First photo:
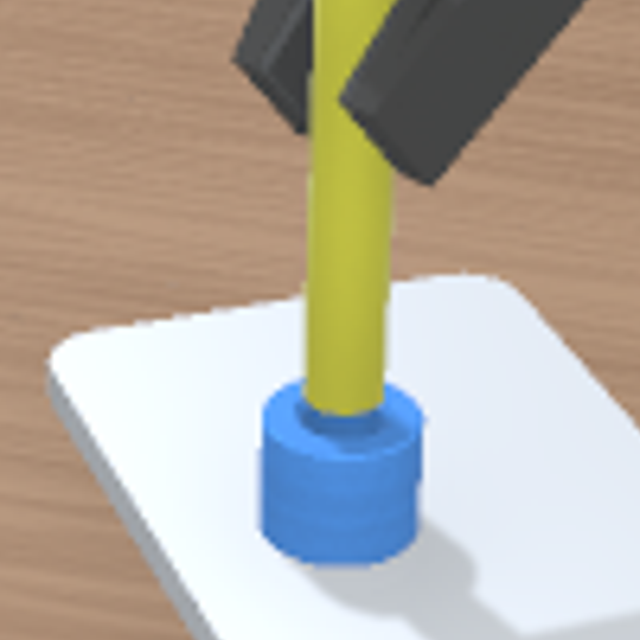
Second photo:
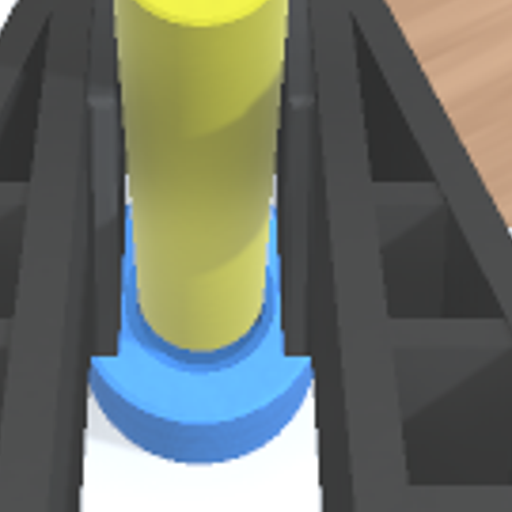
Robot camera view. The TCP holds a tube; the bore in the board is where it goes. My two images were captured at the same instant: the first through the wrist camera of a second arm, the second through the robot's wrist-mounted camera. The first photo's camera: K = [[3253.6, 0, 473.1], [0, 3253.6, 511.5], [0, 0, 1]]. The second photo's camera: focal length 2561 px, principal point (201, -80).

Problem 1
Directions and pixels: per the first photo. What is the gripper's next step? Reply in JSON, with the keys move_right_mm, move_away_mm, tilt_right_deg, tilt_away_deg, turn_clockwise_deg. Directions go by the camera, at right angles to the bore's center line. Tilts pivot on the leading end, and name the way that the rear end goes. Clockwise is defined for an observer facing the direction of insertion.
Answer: {"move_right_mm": 0.1, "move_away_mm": 0.0, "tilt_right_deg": 0, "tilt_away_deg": 0, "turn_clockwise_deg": 0}
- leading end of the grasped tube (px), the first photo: (343, 393)
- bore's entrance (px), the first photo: (343, 413)
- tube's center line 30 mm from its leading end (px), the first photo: (354, 104)
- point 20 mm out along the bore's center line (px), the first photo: (350, 225)
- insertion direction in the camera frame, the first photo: [-0.06, 0.84, 0.54]
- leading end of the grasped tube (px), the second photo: (201, 288)
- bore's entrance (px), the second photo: (200, 298)
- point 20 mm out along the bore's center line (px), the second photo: (199, 200)
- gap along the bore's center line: 2.1 mm
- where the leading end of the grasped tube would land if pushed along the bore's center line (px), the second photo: (201, 298)
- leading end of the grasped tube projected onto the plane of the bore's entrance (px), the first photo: (342, 413)
